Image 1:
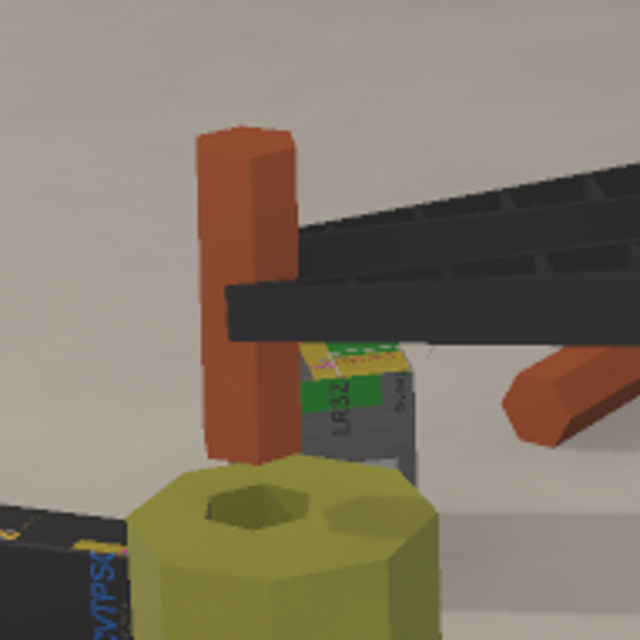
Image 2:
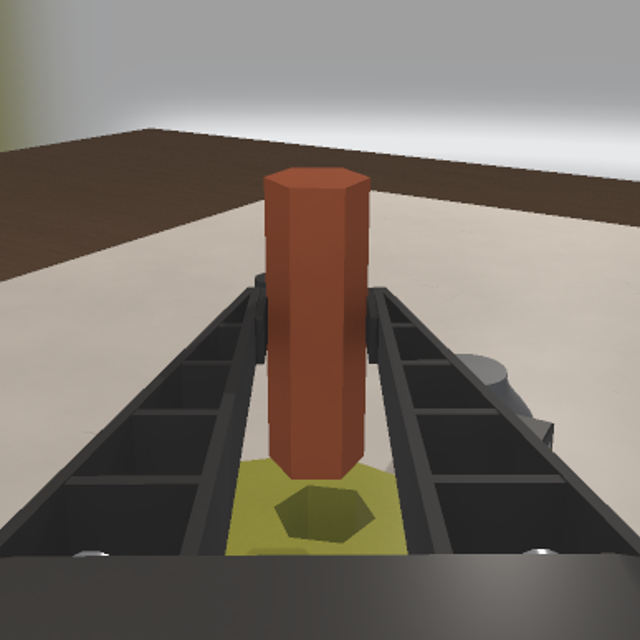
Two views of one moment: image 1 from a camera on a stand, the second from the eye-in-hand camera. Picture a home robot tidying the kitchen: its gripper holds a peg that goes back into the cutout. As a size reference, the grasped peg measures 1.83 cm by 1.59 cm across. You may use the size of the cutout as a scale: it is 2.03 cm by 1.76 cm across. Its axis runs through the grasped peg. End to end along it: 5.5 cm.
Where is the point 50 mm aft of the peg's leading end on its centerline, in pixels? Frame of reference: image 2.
[317, 204]
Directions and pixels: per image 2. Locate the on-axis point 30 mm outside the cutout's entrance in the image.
[324, 372]
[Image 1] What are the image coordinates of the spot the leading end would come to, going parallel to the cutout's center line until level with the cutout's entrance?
[255, 510]
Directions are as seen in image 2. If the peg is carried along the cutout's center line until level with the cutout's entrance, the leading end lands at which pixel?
[316, 510]
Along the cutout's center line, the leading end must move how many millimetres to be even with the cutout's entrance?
12.2 mm
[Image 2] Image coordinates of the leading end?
[316, 455]
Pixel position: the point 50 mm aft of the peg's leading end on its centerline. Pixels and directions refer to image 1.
[246, 168]
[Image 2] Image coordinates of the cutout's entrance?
[324, 512]
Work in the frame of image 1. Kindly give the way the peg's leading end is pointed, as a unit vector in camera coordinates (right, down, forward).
[-0.01, 0.95, 0.30]
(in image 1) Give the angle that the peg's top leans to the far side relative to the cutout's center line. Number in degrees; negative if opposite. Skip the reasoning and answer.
0
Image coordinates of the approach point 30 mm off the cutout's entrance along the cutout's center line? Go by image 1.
[250, 345]
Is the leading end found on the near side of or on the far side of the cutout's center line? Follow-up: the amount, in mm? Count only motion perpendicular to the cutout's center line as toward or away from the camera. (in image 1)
Near side, 1.6 mm
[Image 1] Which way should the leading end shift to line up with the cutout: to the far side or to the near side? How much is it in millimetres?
Far side, 1.6 mm
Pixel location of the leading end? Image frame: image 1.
[252, 445]
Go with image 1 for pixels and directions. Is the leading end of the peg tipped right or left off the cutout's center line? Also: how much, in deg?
Left, 1°
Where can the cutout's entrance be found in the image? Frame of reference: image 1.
[258, 506]
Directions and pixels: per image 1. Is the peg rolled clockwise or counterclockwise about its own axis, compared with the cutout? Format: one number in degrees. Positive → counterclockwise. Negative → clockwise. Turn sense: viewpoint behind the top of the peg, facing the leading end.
11
